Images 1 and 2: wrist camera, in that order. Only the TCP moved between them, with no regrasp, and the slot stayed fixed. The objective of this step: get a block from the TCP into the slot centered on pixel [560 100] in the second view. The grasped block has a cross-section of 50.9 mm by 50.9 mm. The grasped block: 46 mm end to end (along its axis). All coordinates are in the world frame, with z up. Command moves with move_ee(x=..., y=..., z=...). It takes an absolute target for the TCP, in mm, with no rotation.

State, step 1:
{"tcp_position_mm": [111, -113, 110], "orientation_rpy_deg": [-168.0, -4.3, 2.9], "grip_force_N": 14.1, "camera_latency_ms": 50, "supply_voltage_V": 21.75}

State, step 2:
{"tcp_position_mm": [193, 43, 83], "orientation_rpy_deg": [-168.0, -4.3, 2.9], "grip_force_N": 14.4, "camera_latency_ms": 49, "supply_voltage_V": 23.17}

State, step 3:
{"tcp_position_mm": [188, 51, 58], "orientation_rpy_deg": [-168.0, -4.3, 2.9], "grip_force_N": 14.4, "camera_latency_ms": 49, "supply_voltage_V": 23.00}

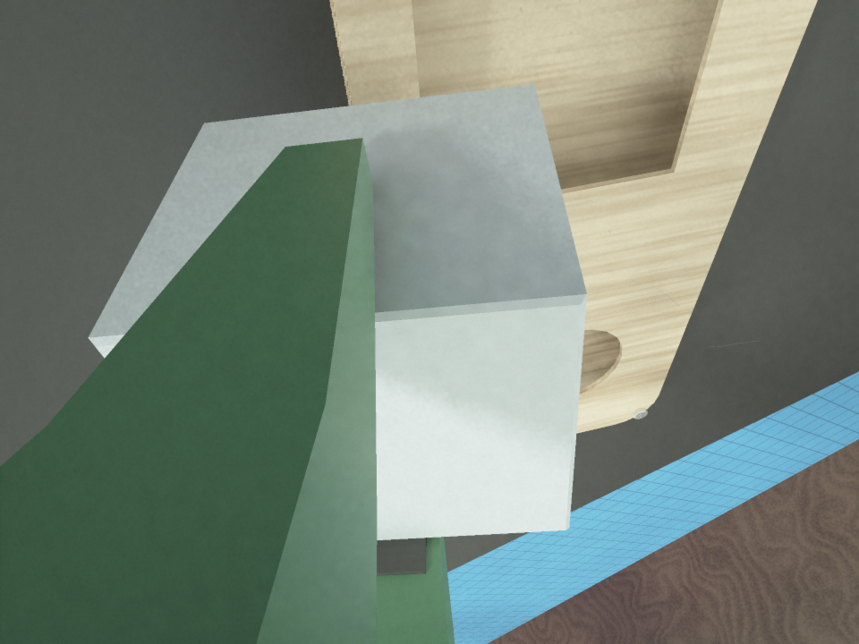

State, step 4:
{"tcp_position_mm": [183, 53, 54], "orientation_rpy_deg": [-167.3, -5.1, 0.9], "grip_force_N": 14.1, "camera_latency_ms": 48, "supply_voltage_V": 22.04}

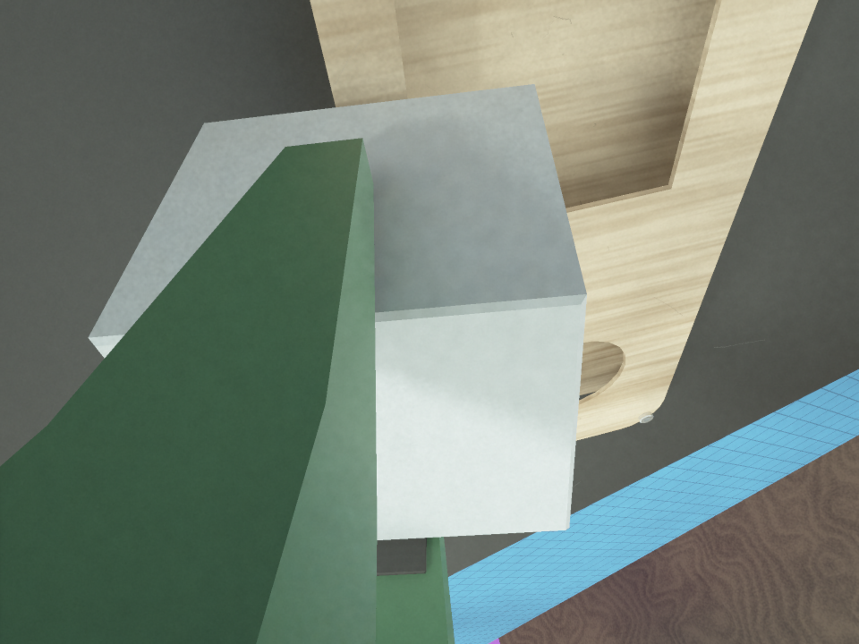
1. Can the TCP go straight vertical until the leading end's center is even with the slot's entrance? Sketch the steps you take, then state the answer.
Now at [183, 53, 54]
Move by [0, 0, -13]
x: 183 + 0 = 183
y: 53 + 0 = 53
z: 54 - 13 = 41
Answer: move_ee(x=183, y=53, z=41)
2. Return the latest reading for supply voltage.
22.04 V
